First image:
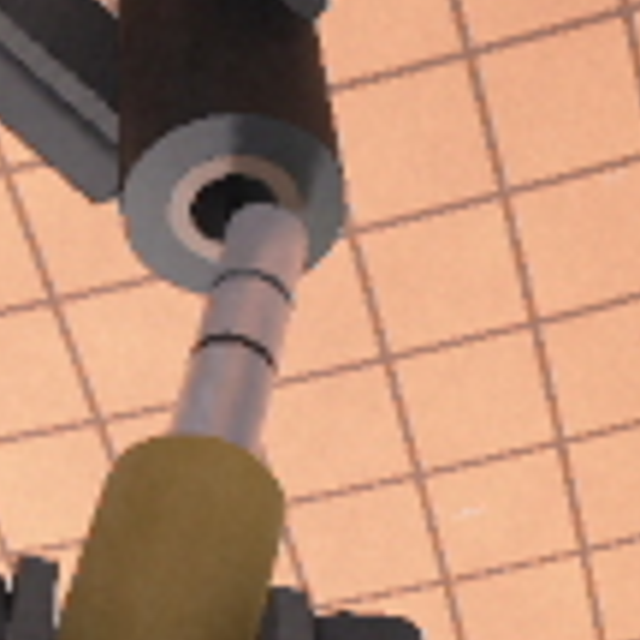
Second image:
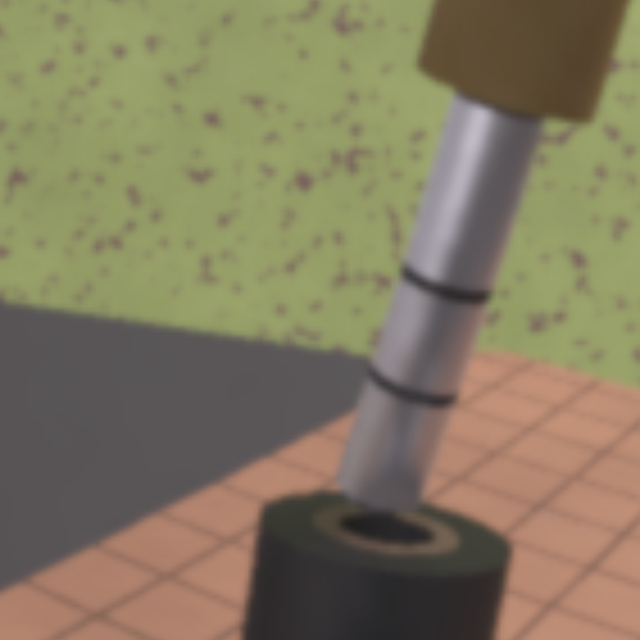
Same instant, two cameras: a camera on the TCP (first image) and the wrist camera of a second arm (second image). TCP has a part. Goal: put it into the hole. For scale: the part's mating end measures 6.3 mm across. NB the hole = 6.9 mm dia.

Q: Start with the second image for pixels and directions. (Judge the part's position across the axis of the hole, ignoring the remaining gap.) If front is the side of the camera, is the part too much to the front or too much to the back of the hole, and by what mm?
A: Too much to the back, 2.7 mm.

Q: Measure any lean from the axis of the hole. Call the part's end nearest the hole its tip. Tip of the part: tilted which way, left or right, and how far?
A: 9° to the left

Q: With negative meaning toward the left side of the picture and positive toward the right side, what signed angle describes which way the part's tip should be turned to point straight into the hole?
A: +9°

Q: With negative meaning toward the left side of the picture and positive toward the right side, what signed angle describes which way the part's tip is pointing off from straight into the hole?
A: -9°

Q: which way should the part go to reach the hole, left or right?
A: right

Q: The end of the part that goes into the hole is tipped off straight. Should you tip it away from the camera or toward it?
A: toward

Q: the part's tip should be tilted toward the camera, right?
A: yes
